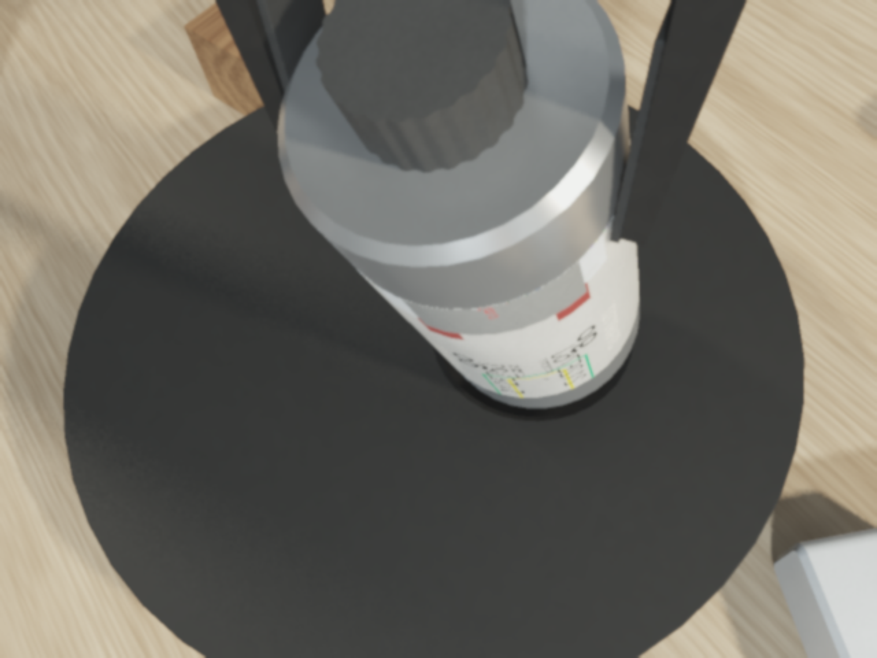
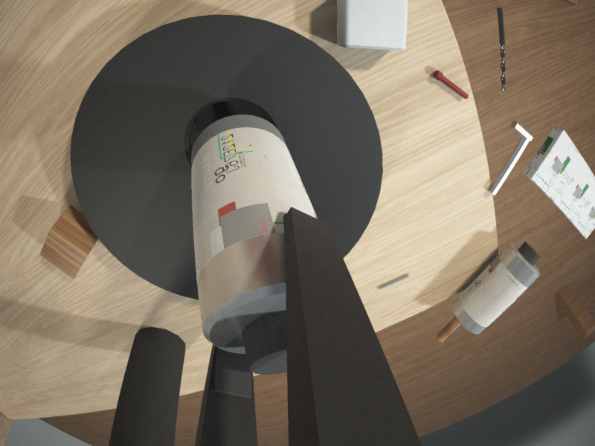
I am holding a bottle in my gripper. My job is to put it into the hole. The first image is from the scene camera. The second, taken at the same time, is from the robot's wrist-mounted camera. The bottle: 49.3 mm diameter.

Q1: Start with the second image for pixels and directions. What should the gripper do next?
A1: Tilt the bottle's tail end 13 deg to the left and 10 deg toward the viewer, pivoting on its leading end. Move the bottle 5.0 mm to the left and 1.8 mm away from the viewer. Then push it straight in.
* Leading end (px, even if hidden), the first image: (539, 313)
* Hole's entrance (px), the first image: (531, 327)
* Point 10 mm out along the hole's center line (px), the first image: (532, 309)
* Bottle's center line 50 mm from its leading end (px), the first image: (502, 232)
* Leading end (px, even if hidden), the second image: (238, 154)
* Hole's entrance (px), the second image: (231, 145)
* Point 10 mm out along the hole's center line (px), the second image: (229, 151)
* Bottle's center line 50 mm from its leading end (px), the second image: (253, 224)
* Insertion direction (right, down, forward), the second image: [-0.09, -0.56, 0.82]
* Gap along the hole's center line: 16.1 mm
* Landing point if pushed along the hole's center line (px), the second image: (240, 144)
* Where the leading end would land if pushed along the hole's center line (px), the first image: (536, 344)
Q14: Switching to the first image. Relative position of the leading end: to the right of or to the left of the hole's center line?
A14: Right
